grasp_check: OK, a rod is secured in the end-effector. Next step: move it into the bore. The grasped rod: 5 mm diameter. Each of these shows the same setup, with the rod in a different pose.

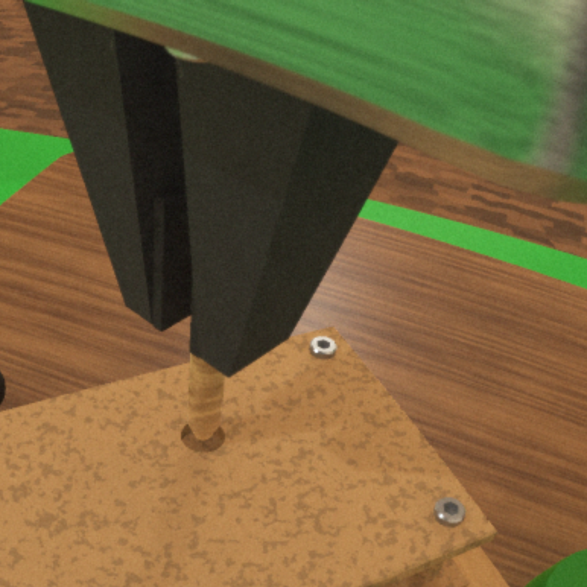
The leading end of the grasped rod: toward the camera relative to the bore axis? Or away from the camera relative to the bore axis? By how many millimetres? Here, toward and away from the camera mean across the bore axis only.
0.0 mm

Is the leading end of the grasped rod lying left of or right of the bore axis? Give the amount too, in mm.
0.0 mm

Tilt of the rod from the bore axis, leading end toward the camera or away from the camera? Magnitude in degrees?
0 deg

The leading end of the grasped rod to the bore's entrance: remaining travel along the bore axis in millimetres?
0.4 mm

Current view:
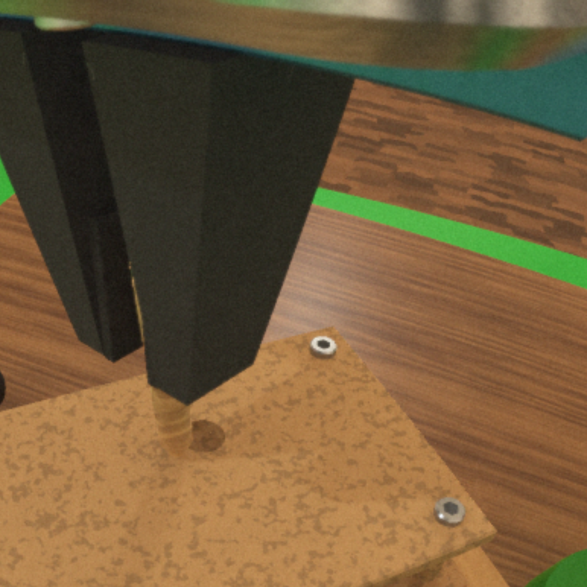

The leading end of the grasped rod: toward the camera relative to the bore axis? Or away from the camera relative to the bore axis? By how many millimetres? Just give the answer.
Toward, 3.4 mm

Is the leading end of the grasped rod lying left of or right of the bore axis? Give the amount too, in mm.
Left, 3.6 mm

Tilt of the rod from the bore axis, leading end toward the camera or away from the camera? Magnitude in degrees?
Away, 5 deg

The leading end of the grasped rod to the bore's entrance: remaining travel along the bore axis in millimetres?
0.3 mm

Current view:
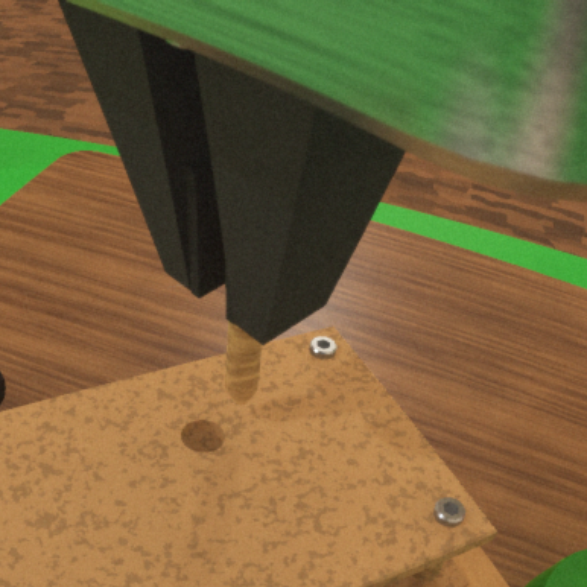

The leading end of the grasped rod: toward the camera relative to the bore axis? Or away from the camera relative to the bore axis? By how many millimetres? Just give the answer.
Away, 4.9 mm

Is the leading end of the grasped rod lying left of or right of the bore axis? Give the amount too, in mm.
Right, 5.1 mm

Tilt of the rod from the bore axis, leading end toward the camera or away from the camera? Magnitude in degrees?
Away, 3 deg

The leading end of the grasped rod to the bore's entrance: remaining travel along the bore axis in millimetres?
3.7 mm
